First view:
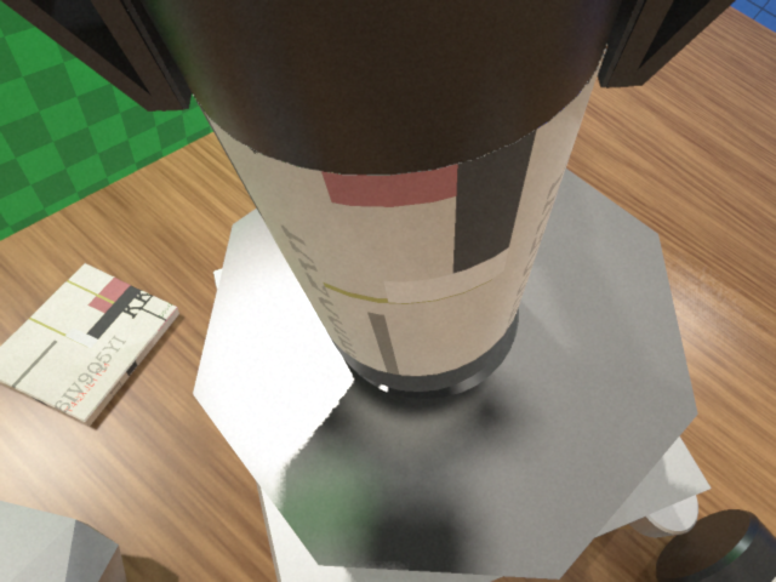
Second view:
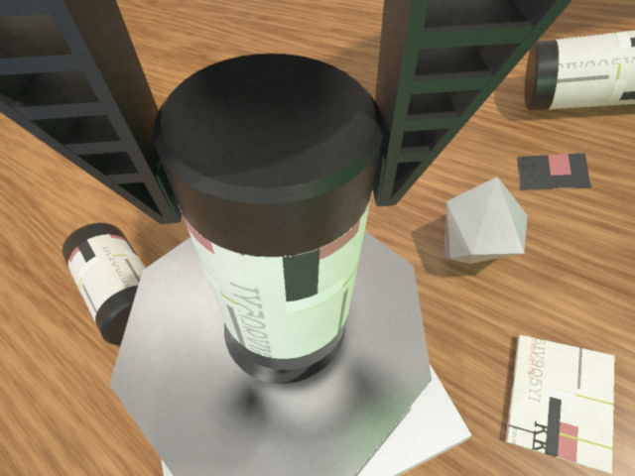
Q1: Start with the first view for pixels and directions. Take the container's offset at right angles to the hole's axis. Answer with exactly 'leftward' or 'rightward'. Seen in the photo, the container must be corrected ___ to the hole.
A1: rightward
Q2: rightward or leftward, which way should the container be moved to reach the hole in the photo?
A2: rightward
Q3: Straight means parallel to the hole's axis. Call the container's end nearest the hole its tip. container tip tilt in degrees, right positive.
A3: 3
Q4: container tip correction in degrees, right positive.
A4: -3
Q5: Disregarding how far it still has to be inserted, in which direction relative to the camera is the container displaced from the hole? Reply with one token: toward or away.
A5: toward
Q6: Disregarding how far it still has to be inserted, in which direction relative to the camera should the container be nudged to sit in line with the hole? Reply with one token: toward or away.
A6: away
